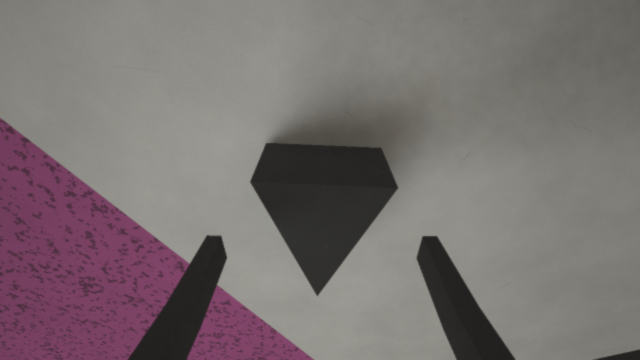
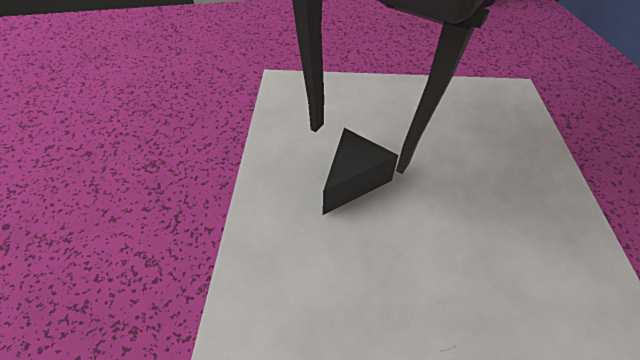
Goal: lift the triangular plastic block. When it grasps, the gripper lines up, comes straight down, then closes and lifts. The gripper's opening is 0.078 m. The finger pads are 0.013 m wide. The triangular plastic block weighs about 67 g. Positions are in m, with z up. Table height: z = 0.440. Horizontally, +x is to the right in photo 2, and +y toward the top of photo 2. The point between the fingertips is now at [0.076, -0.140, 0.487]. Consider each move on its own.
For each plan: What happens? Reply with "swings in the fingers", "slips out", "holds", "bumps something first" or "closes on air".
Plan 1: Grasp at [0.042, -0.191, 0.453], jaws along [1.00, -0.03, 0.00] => closes on air
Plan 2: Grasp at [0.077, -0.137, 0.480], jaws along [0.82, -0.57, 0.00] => closes on air
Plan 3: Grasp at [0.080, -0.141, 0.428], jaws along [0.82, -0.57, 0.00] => bumps something first
